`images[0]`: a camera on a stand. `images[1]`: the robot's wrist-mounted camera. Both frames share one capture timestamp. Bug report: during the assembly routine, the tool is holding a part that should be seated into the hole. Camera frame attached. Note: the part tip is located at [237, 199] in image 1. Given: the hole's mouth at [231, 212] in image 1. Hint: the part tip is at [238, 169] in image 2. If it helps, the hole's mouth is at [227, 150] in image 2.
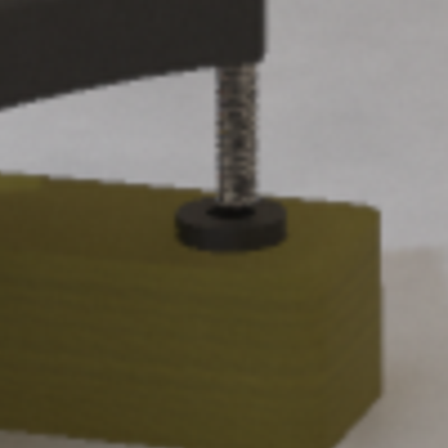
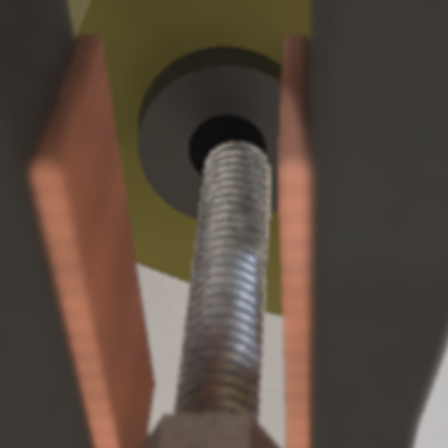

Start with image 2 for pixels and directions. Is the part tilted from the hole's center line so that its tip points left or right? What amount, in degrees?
6° right
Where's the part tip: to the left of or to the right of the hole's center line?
Right
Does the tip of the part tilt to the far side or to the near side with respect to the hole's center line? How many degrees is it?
0°
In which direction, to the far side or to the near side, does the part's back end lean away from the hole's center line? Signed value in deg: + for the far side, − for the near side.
0
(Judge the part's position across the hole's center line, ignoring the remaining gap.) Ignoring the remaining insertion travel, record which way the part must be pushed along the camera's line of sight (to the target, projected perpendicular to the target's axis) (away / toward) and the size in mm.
Toward, 1.0 mm
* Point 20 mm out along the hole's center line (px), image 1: [228, 75]
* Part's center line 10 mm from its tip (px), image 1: [236, 134]
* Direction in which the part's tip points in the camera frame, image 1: [0.02, 0.94, 0.34]
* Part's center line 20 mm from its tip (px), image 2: [225, 314]
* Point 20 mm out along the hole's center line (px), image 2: [241, 292]
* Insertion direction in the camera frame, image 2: [-0.11, -0.73, 0.67]
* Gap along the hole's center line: 1.5 mm
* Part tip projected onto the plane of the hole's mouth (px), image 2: [237, 159]
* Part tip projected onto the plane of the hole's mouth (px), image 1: [237, 209]
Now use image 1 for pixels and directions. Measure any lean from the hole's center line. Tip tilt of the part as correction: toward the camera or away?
As correction, the tip should be tilted 6° toward the camera.
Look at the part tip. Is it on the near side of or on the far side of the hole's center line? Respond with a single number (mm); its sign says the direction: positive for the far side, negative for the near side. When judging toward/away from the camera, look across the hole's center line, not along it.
1.0
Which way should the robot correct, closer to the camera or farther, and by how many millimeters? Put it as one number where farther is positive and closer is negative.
-1.0 mm
